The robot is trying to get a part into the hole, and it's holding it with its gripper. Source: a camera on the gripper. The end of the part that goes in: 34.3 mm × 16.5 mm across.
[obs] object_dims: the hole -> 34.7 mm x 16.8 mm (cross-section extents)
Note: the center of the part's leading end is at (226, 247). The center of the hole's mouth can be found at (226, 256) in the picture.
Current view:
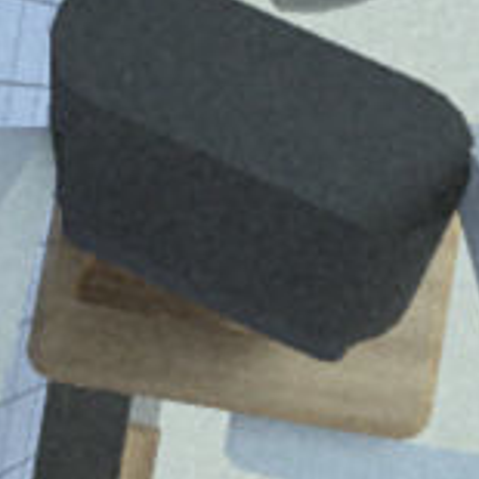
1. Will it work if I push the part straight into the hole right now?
Not yet. Tilt the part's tail end 6° to the left and 20° toward the bottom of the picture, pivoting on its leading end. Turn it 16° anticlockwise, as seen from its tail end. Then push it straight in.
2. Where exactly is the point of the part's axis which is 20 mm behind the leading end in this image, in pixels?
(245, 164)
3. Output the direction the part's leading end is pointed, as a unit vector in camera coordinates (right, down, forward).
[-0.12, 0.46, 0.88]
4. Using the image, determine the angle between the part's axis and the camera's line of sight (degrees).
26
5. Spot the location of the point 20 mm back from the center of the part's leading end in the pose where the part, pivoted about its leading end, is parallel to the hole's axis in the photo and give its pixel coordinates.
(225, 228)
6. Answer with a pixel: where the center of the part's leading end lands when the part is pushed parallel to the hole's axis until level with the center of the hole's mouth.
(227, 256)
